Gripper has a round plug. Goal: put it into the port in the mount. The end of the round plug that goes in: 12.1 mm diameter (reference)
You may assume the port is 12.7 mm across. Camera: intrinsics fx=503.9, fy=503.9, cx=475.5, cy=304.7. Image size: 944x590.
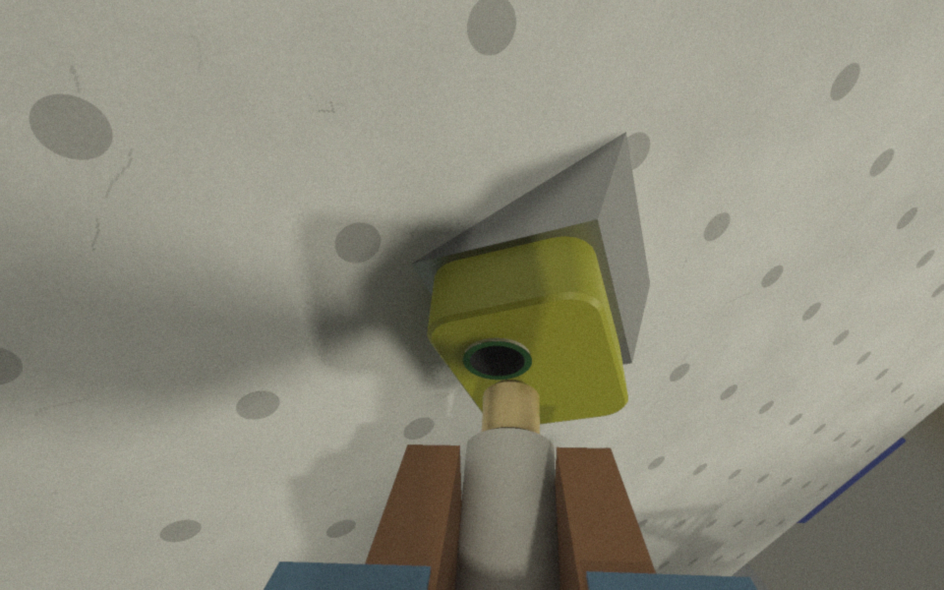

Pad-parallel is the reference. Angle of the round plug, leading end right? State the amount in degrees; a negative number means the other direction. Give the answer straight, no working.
1
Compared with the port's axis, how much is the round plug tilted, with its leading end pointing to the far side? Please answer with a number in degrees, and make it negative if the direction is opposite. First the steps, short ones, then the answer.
Leading end at x=511, y=390
30 mm back along its center line: x=508, y=531
If it were straight, that would be at x=512, y=533
The difference has a component of 1.5 px to the near side
At about 1.62 px/mm, that's 1.5 / 1.62 = 0.9 mm
Its back end leans asin(0.9 / 30) = 2° that way, so its leading end points to the far side
Final answer: 2
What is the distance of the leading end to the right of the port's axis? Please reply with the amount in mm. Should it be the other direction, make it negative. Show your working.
Leading end at x=511, y=390, port at x=497, y=361
Gap along the axis ≈ 7.7 mm
Pushed straight in, it lands at x=511, y=360
Its miss has a component of 14.0 px right
Scale that way ≈ 4.33 px/mm
Offset = 14.0 / 4.33 = 3.2 mm
Final answer: 3.2
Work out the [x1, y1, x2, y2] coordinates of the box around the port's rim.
[469, 345, 524, 376]
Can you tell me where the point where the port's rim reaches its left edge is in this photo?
x=469, y=361
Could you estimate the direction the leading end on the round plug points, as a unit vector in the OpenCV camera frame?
[0.07, -0.75, 0.66]
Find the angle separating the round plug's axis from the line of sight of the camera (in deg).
58°
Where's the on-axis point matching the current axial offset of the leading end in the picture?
x=496, y=390
